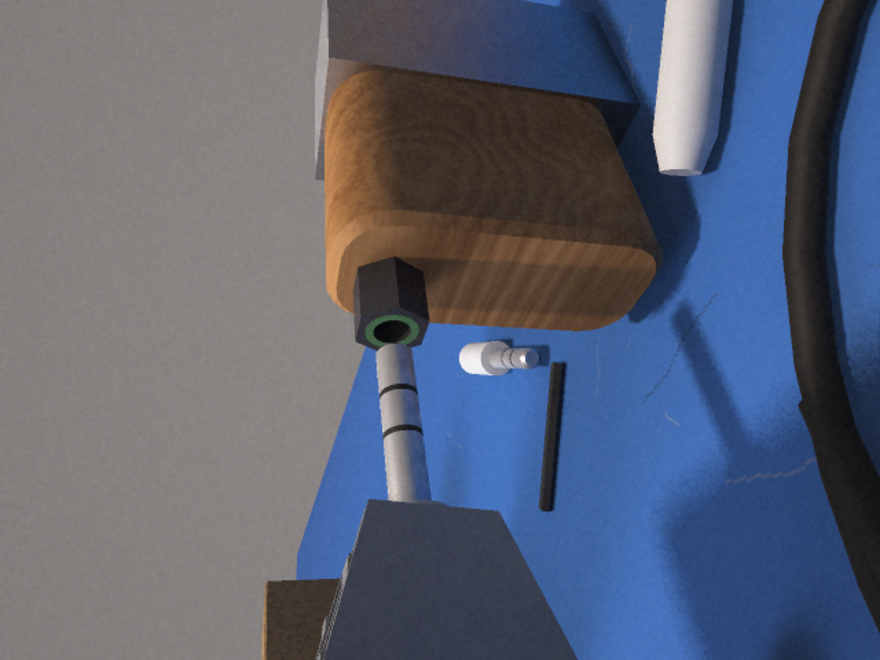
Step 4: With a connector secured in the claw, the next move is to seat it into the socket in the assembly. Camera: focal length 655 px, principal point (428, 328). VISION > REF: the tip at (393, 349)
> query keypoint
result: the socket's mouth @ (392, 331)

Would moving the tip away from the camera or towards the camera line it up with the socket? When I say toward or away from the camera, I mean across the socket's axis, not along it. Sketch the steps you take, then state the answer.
Tip at (393, 349), socket at (392, 331)
Gap along the axis ≈ 4.4 mm
Pushed straight in, it lands at (391, 329)
Its miss has a component of 2.1 px towards the camera
Scale that way ≈ 3.38 px/mm
Offset = 2.1 / 3.38 = 0.6 mm
Answer: Away

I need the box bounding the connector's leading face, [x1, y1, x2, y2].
[380, 342, 406, 357]

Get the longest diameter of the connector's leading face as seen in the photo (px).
25

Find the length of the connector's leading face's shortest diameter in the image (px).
15

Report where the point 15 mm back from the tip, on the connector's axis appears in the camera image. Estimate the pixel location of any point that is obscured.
(402, 425)

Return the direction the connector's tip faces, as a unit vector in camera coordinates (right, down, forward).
[-0.12, -0.79, 0.60]

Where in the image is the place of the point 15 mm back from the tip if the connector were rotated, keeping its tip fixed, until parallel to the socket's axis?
(400, 426)

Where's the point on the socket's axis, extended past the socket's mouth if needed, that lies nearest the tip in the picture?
(393, 352)
